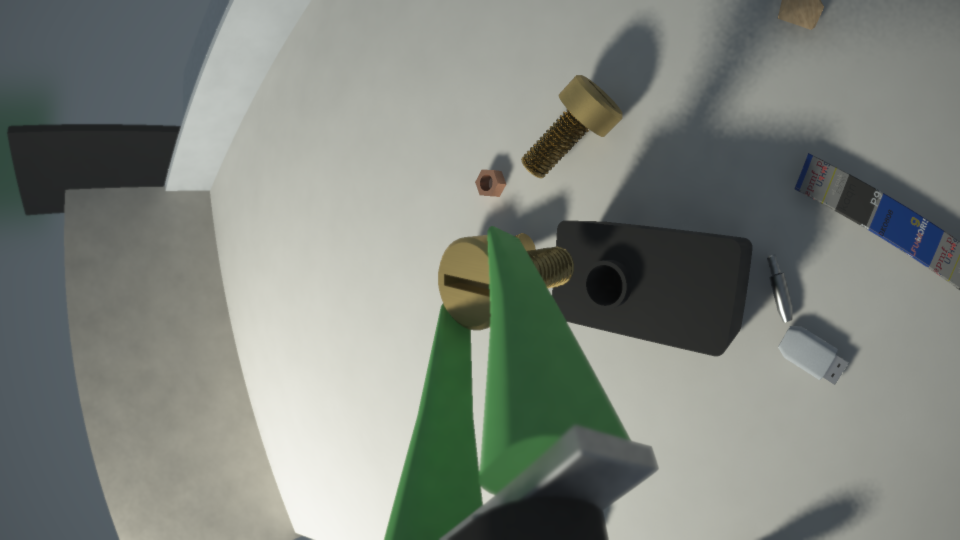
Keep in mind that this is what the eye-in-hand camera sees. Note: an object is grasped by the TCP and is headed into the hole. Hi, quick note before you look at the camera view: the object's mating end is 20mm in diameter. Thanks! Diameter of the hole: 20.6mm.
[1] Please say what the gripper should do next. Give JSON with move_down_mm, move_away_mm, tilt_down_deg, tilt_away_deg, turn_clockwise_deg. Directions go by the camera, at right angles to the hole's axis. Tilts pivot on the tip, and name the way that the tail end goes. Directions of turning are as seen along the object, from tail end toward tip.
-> {"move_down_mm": 14.1, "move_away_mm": -19.3, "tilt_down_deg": -2, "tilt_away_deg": -2, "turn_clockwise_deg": 0}

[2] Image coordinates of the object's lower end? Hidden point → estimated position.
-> (558, 265)

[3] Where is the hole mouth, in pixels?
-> (604, 285)

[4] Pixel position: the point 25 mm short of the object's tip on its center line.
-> (529, 271)

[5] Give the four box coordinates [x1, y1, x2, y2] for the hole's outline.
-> [586, 264, 622, 305]

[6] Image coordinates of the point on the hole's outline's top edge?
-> (600, 265)

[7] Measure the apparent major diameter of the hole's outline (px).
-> 41

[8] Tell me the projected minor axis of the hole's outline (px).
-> 36

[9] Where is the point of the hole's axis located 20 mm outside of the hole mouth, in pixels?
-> (585, 290)

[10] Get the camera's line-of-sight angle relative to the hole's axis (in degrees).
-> 27

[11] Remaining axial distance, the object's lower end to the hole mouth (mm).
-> 8.2 mm

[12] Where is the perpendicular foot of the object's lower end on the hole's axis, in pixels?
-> (596, 287)

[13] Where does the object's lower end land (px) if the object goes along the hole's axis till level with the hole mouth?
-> (566, 264)
